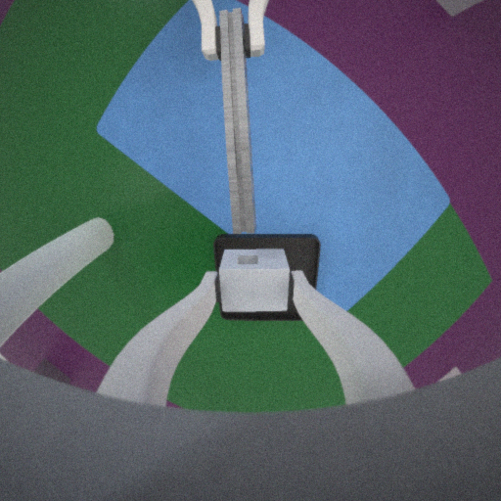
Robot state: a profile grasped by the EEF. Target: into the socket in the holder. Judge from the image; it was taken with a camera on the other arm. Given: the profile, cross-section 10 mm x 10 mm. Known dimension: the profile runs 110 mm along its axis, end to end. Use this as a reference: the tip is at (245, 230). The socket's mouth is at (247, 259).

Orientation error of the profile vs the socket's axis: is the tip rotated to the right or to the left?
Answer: Right
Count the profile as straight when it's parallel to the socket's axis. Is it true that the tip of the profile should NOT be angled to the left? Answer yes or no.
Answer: no
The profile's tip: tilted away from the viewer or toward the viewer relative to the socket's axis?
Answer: Toward
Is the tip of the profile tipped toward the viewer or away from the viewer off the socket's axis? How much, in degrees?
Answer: 3° toward
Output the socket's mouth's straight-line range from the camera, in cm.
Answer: 12.7 cm
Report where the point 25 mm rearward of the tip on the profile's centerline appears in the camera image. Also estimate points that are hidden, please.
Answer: (241, 178)
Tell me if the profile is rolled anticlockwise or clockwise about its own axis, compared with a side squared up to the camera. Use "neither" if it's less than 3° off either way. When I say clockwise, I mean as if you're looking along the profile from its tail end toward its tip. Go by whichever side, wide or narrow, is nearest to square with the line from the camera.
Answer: Clockwise
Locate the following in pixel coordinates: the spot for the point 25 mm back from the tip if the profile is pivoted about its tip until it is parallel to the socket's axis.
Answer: (244, 178)
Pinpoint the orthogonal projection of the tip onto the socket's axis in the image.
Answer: (247, 229)
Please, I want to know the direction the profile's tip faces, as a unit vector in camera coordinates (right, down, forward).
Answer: [0.06, 0.94, 0.33]
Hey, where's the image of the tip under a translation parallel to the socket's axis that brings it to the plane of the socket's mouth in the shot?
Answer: (246, 260)
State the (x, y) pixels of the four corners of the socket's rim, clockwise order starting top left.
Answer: (238, 255), (258, 255), (258, 263), (236, 264)
